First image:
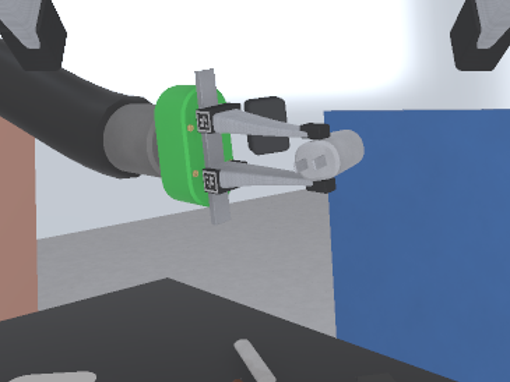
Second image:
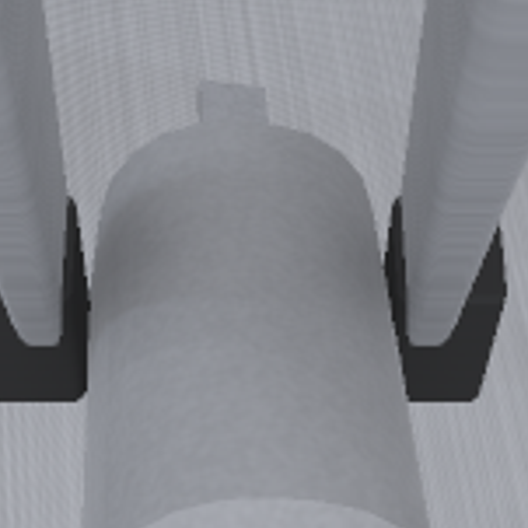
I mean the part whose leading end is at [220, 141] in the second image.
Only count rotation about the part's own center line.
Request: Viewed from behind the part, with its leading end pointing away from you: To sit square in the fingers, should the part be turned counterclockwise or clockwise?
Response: Counterclockwise
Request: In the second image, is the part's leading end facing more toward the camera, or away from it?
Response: Away
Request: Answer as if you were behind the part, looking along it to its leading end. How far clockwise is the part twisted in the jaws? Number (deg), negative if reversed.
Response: 9
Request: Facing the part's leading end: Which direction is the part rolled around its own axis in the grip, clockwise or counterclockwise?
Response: Counterclockwise
